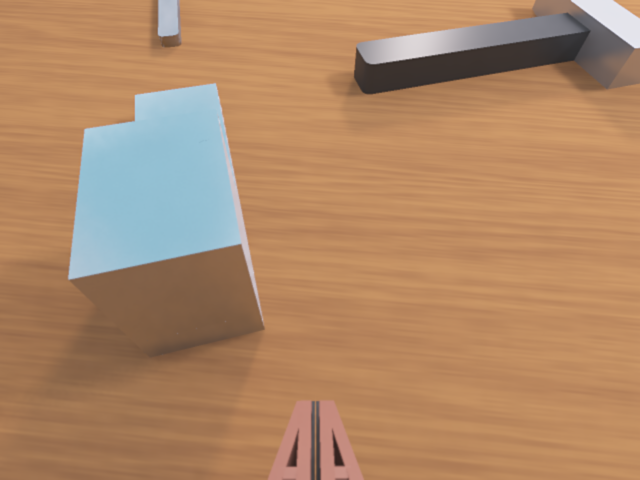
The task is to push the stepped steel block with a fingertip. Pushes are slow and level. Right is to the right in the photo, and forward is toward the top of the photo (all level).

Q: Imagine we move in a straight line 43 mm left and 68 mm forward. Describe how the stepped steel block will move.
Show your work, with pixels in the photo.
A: The push goes from (315, 413) to (185, 193).
In the photo, it goes mostly up.
The center of mass is at (183, 208). Projected to the push's height, it's at (157, 147).
The push's line passes through the center of mass.
Pushing up, through the center of mass, slides it with almost no turn.
Answer: It slides along with almost no turn.
